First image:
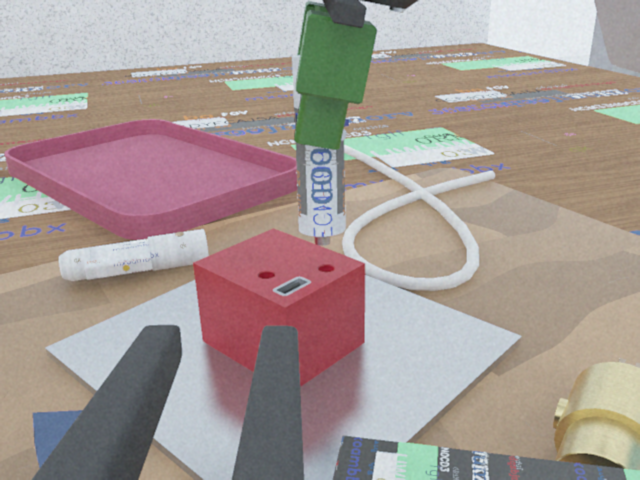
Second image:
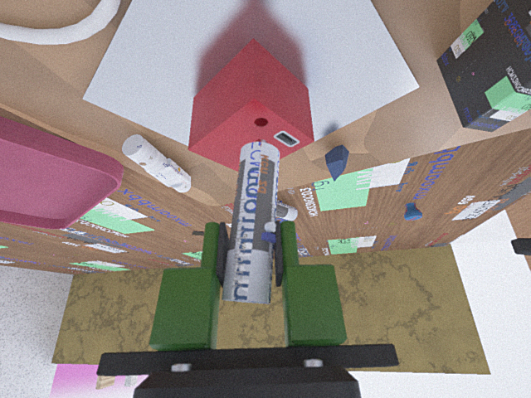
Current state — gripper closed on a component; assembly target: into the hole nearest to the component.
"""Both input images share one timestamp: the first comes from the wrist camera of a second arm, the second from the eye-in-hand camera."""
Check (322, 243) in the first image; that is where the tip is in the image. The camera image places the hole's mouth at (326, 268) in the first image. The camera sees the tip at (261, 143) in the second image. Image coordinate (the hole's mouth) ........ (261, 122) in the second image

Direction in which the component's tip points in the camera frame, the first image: [0.03, 0.94, 0.33]
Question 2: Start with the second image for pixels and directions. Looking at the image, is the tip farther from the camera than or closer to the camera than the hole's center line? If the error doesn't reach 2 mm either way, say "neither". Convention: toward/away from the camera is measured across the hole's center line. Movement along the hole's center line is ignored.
neither
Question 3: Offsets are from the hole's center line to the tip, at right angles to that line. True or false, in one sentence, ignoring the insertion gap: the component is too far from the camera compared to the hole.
True, it is too far from the camera.
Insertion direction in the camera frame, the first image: [0.02, 0.91, 0.42]
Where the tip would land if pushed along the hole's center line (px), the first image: (323, 267)
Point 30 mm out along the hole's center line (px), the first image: (324, 198)
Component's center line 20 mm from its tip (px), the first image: (321, 193)
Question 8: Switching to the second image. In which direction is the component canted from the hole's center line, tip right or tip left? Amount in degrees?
6 deg right
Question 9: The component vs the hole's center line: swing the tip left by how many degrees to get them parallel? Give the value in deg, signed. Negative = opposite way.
6
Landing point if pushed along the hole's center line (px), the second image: (260, 124)
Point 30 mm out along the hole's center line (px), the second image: (262, 177)
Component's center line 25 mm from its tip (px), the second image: (256, 190)
